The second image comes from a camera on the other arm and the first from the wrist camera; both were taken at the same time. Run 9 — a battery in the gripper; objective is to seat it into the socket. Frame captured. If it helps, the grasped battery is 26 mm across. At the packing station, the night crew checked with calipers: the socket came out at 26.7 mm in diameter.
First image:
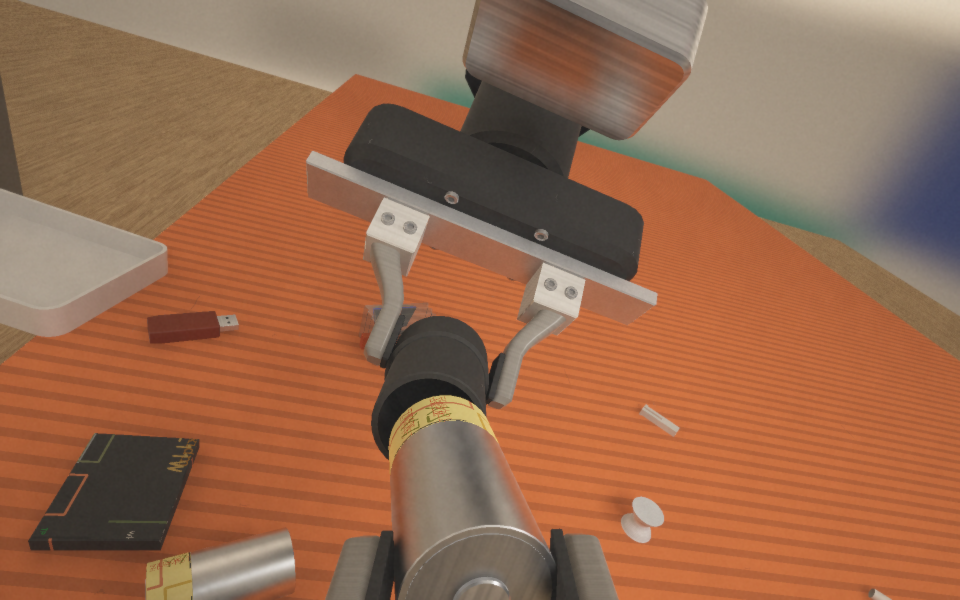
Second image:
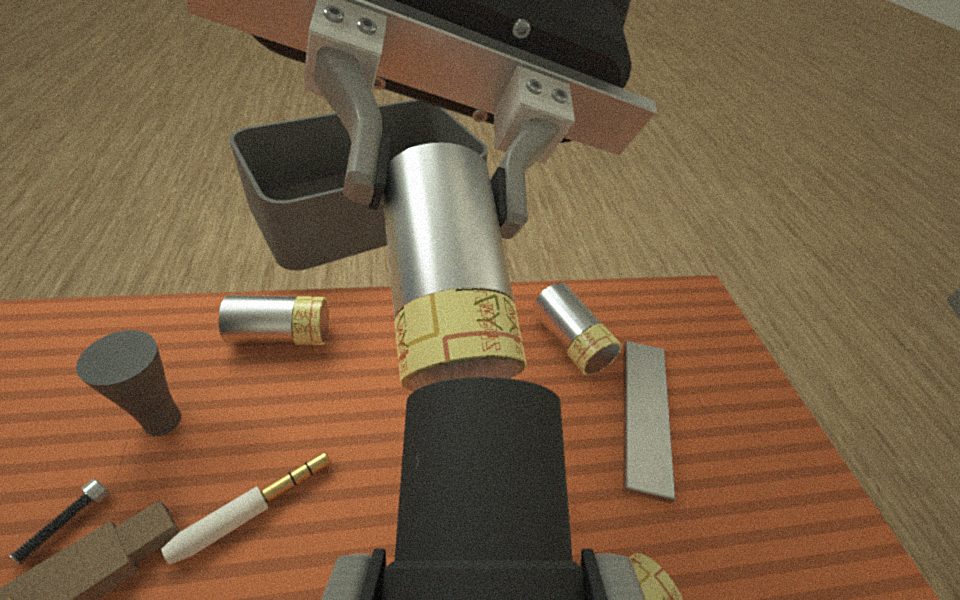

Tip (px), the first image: (441, 443)
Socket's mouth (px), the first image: (429, 425)
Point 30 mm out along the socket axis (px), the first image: (416, 499)
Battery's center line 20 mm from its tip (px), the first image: (452, 488)
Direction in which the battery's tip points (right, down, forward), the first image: [-0.20, -0.22, 0.95]
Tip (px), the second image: (464, 377)
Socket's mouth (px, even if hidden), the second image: (483, 402)
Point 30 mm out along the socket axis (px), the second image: (483, 274)
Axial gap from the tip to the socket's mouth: 5 mm
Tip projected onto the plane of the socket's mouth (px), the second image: (464, 403)
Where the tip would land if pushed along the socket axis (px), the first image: (442, 432)
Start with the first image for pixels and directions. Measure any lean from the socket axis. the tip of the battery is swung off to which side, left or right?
left
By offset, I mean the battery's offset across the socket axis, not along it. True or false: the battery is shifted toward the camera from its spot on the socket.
False
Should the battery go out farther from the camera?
No
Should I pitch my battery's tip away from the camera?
No.
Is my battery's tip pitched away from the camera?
Yes.
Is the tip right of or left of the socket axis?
Right
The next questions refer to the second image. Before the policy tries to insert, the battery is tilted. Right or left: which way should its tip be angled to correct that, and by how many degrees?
Left, 9 degrees
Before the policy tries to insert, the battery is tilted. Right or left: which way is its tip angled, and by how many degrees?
Right, 9 degrees
